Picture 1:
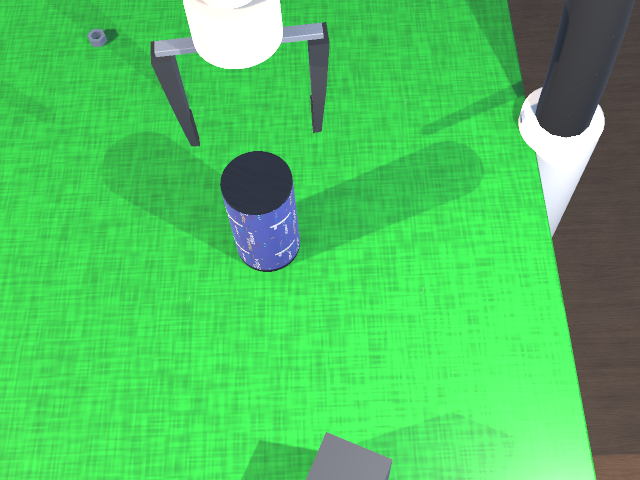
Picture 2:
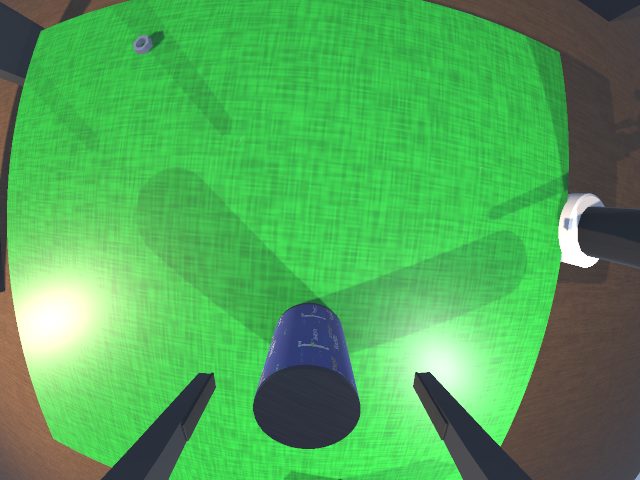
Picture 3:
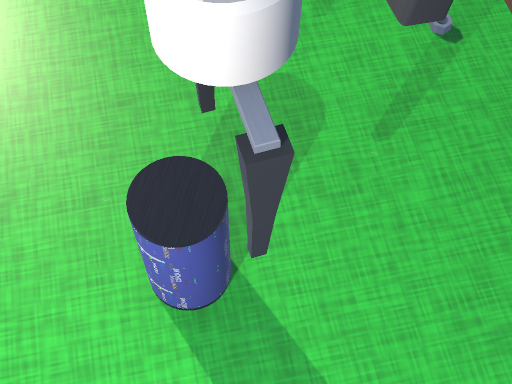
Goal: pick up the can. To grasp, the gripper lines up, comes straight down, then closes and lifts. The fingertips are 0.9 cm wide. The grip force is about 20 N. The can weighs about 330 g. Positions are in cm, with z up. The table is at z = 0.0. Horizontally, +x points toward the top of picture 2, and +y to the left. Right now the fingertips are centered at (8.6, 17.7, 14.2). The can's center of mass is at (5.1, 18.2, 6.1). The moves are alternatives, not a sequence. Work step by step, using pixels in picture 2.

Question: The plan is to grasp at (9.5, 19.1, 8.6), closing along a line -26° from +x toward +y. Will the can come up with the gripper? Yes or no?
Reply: Open fingertips: (263, 384) and (328, 259)
Their height above the table: 8.6 cm
Way in: a finger hits the can at (262, 416).
Answer: No

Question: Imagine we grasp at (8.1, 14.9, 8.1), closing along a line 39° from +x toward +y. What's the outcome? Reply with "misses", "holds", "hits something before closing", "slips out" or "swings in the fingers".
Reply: Open fingertips: (308, 287) and (394, 386)
Their height above the table: 8.1 cm
Way in: clear.
Between the pads: nothing. They close 0.7 cm to the side of it.
Answer: misses

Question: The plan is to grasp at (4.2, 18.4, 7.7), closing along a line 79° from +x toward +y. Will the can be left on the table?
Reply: Open fingertips: (238, 372) and (371, 394)
Their height above the table: 7.7 cm
Way in: clear.
The fingers overlap it by 4.5 cm from their tips.
Width at the pads: 6.4 cm
Once gripped, the pads press on it about 5° from head-on.
Weight: about 330 g
Center of mass: (308, 365), 0.9 cm horizontally from the middle of where it's gripped
The pads can hold that.
Answer: No
